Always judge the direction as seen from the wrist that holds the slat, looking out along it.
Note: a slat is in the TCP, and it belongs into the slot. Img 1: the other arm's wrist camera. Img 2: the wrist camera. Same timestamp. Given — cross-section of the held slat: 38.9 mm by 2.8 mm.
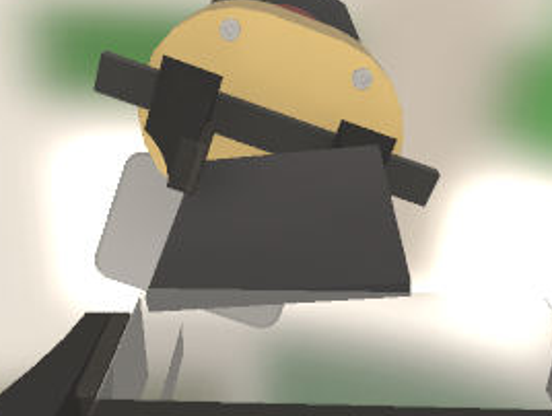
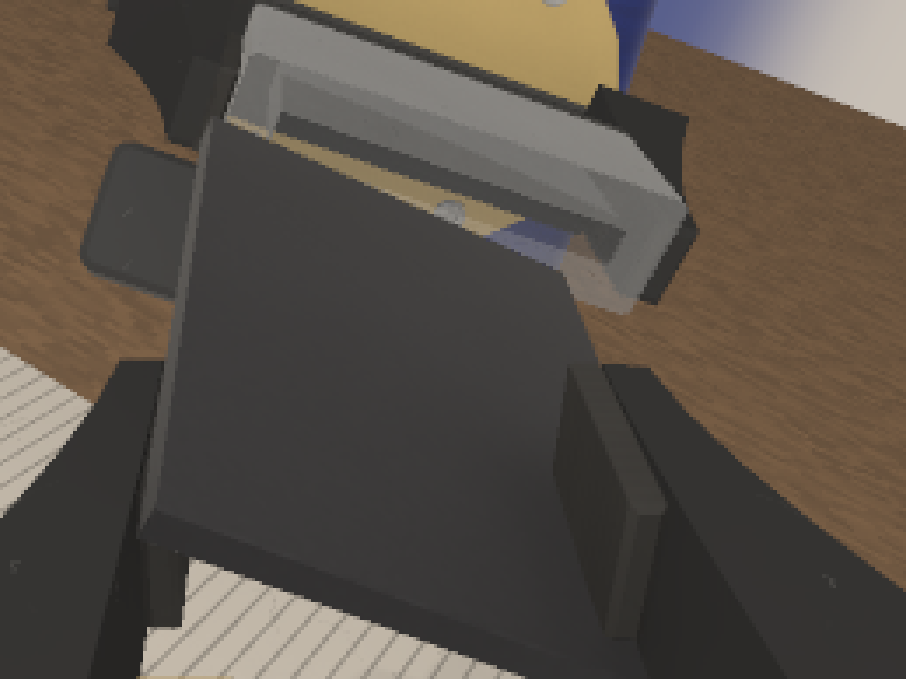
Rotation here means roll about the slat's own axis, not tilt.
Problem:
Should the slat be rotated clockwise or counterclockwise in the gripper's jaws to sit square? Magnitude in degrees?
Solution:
counterclockwise, 25 degrees
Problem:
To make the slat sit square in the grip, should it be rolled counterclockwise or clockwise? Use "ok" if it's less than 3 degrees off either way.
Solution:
counterclockwise
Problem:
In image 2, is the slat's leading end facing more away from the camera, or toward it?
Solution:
away
